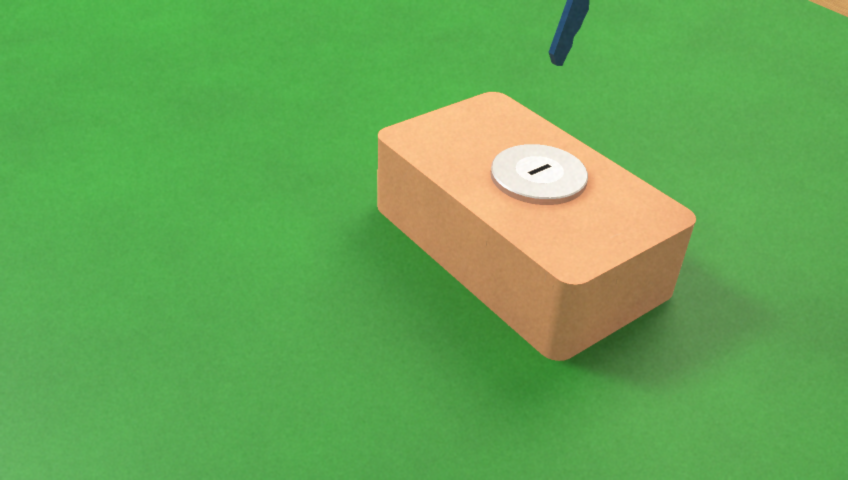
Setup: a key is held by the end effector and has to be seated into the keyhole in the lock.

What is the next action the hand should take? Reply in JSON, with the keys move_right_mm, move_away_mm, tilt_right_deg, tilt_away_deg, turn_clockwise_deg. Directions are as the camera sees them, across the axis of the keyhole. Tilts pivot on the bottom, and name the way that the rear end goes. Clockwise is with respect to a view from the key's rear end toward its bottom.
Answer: {"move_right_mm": -0.3, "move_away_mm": 6.4, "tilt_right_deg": -11, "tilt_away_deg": -12, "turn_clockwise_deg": 2}
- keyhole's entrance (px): (539, 169)
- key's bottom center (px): (557, 64)
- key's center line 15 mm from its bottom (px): (577, 9)
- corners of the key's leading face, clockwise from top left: (551, 63), (557, 63), (562, 65), (556, 65)
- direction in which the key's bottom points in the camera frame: [-0.27, 0.84, 0.46]
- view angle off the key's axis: 77°
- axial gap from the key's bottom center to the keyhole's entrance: 37.7 mm
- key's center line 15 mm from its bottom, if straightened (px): (565, 10)
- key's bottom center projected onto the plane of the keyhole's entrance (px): (538, 181)
